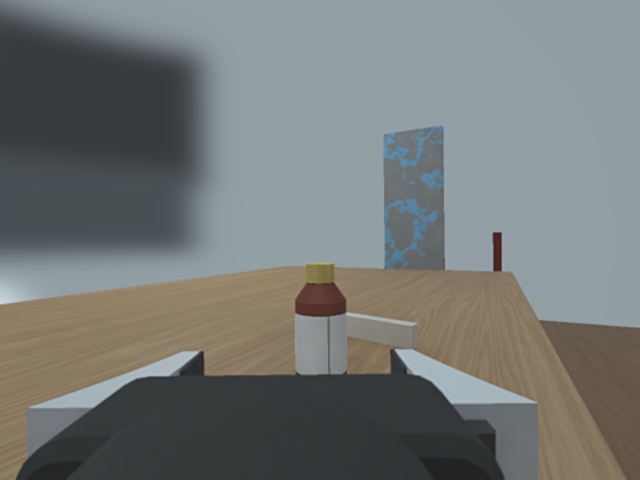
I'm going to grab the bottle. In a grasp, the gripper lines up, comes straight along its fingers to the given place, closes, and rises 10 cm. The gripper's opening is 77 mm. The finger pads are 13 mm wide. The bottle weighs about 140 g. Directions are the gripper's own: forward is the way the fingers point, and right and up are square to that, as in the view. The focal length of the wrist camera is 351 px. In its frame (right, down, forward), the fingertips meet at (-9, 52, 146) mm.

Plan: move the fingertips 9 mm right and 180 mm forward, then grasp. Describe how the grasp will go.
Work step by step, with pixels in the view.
Open fingertips: (278, 297) and (361, 296)
Their height above the table: 87 mm
Way in: clear.
The fingers overlap it by 7 mm from their tips.
They meet a corner or a slope.
That's too steep for friction to hold.
Answer: It slips out as the fingers close.

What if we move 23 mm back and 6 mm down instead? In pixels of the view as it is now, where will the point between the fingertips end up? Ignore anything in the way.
(293, 405)

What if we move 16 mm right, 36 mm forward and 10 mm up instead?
(332, 321)

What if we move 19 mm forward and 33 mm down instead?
(300, 421)

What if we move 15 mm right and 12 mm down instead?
(334, 393)

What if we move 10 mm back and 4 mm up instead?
(295, 363)

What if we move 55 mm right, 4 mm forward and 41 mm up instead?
(426, 264)

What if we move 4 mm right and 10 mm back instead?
(305, 375)
